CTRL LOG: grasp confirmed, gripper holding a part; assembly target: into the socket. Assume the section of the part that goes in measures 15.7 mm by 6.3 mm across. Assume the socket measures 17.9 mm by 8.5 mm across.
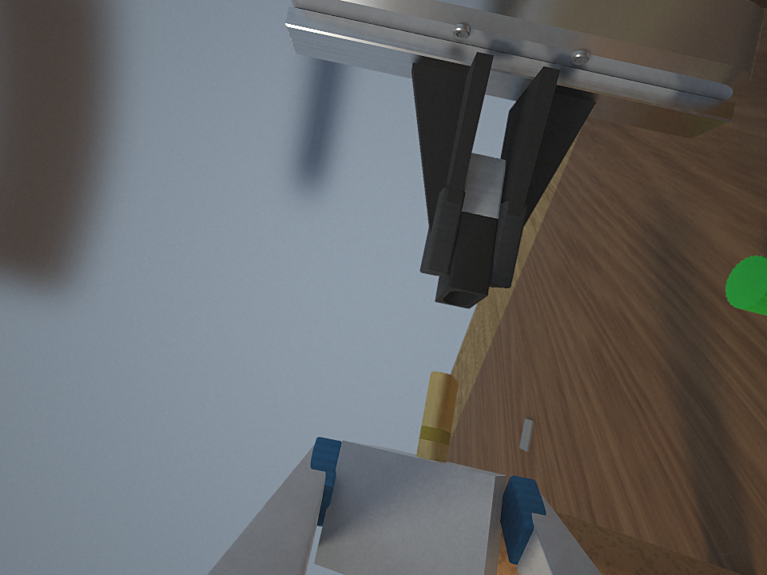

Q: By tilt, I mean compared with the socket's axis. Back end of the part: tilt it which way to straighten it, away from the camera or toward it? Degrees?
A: Away from the camera, 5.1°
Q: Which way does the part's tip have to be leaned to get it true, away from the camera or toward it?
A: Toward
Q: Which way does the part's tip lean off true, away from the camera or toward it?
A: Away
